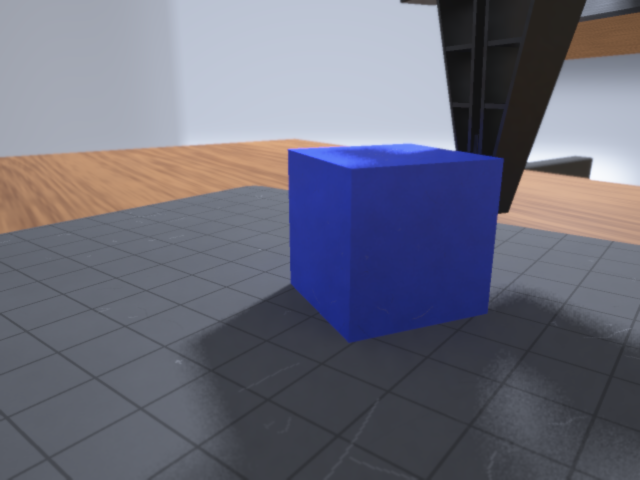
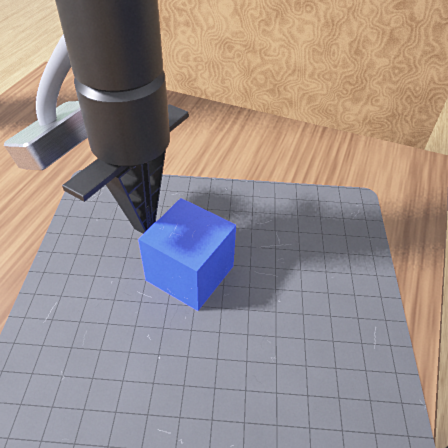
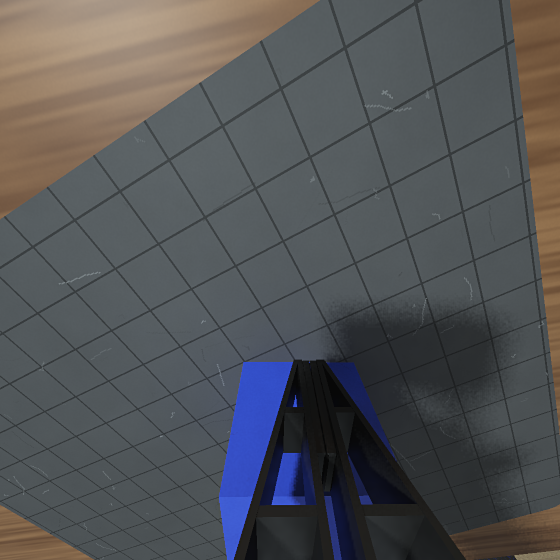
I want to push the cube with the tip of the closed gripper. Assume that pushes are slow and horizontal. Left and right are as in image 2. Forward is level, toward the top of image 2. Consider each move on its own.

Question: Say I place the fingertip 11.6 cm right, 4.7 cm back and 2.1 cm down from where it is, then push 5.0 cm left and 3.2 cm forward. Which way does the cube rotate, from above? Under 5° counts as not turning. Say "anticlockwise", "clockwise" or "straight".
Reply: anticlockwise

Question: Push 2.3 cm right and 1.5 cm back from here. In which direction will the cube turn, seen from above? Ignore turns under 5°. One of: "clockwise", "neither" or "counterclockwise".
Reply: neither

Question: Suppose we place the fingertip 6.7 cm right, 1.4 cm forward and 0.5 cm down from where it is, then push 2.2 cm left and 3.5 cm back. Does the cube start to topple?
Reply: No

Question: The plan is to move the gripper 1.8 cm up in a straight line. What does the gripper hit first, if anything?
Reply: Nothing

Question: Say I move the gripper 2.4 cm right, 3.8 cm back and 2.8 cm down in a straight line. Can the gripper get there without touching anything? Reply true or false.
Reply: false

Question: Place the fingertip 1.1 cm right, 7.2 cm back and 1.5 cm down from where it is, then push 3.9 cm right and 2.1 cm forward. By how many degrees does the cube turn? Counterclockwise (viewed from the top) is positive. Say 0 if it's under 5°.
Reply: 26

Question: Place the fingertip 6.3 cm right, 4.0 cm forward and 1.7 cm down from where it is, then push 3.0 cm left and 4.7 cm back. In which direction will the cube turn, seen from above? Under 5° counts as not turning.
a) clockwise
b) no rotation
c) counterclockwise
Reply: c

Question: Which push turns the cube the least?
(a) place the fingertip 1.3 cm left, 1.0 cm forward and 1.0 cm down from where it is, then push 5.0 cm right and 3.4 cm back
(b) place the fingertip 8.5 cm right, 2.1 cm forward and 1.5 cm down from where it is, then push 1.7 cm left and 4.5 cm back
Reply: (a)

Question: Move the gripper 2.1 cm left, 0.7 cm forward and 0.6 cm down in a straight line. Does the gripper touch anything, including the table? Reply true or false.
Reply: false

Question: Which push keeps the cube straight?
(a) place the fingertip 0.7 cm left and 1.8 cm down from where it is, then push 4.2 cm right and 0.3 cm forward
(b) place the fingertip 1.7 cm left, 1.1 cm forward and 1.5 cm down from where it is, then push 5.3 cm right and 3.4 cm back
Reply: (b)

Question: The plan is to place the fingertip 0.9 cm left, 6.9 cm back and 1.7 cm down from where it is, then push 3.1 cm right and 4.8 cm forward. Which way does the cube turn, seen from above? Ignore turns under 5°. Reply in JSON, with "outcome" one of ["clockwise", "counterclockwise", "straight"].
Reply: {"outcome": "clockwise"}

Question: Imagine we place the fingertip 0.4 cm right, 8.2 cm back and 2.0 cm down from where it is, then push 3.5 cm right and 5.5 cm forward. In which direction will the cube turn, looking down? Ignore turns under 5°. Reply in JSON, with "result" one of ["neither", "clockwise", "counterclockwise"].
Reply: {"result": "neither"}

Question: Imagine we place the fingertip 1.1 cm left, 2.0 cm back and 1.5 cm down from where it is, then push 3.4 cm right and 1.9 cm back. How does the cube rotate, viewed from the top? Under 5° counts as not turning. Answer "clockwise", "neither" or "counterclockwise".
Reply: counterclockwise
